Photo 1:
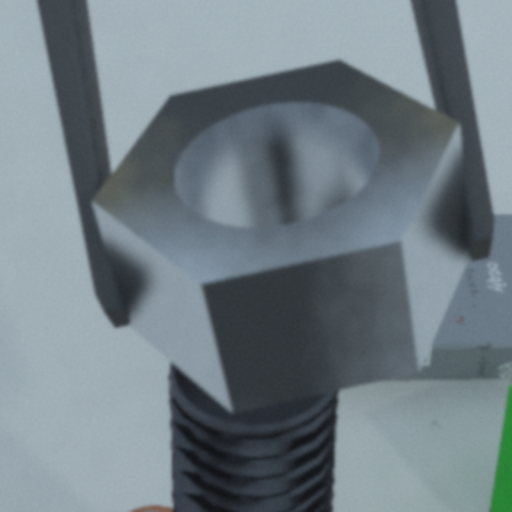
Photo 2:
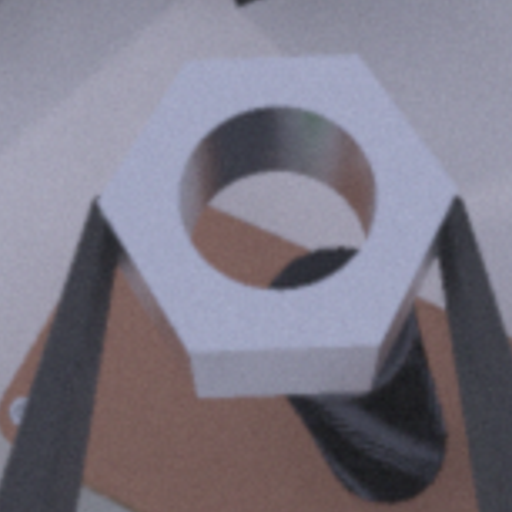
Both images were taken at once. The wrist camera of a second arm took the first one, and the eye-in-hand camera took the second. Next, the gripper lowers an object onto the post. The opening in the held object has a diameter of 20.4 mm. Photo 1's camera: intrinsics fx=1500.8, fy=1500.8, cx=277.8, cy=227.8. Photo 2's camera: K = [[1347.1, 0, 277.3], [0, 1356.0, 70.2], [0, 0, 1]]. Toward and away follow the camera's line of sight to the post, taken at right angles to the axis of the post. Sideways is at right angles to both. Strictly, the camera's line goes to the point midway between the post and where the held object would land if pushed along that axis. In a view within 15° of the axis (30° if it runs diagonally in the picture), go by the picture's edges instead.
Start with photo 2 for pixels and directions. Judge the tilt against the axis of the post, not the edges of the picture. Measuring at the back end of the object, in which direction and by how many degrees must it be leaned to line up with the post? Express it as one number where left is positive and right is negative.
+9°

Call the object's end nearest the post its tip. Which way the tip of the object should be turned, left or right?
It should be turned to the right.

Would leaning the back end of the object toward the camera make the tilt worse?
Yes

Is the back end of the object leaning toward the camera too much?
Yes

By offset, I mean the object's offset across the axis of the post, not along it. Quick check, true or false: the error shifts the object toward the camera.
False

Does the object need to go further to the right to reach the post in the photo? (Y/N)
Y

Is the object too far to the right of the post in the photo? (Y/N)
N
